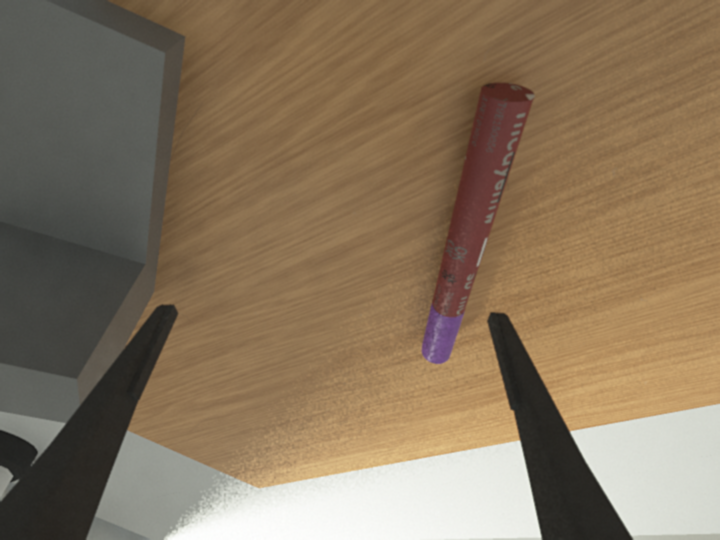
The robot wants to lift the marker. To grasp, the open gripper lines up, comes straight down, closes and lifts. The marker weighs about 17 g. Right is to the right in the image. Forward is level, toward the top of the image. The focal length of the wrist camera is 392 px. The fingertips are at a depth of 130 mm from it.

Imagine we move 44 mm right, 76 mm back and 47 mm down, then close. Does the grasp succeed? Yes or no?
Yes
